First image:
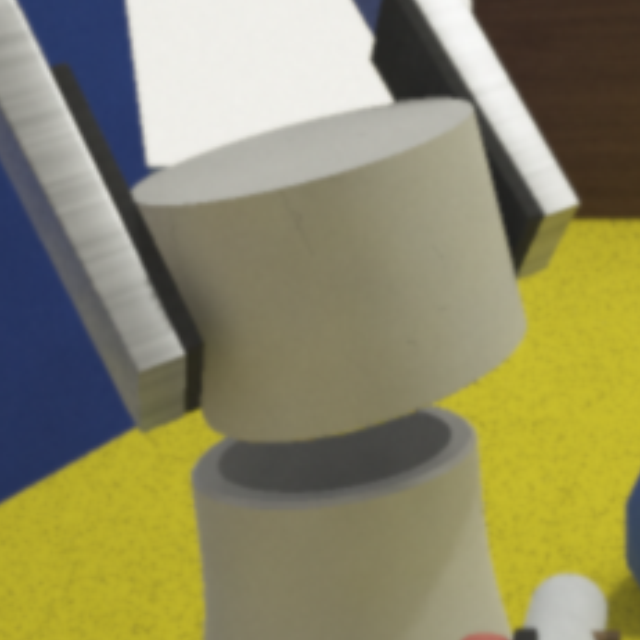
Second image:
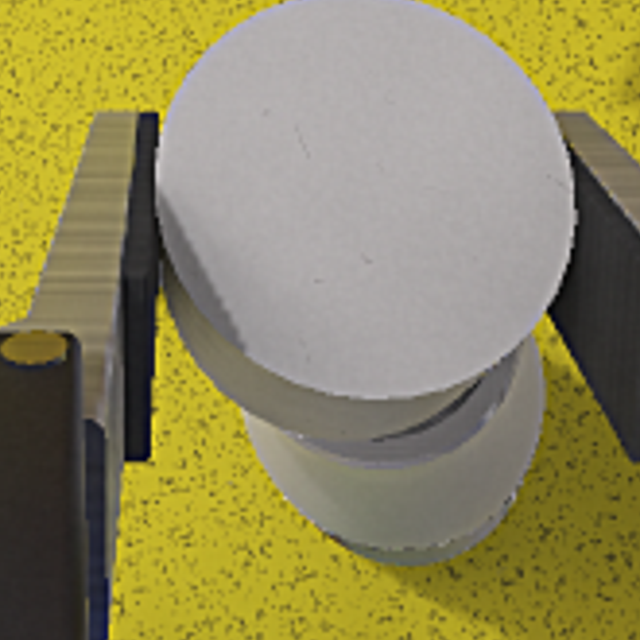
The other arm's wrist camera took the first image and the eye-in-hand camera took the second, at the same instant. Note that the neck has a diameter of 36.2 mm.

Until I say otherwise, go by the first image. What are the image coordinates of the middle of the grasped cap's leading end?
(368, 363)
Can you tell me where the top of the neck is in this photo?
(336, 446)
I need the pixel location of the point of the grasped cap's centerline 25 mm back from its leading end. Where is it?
(314, 178)
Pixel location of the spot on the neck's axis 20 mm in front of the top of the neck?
(320, 297)
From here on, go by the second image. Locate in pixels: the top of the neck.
(373, 312)
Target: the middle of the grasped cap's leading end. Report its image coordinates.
(334, 255)
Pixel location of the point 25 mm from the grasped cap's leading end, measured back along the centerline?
(359, 191)
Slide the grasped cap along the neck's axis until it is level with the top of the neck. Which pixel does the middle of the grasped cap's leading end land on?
(341, 278)
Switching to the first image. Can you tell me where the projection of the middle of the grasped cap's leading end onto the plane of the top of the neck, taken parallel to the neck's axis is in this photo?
(376, 448)
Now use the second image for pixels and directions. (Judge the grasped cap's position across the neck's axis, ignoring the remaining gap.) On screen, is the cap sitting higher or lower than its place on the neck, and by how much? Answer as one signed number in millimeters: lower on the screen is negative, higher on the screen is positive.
+4.3 mm
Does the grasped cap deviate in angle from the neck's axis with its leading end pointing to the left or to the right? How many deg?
Left, 10°
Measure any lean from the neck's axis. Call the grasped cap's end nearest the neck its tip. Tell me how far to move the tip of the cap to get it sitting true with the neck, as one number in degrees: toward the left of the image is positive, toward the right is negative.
-10°
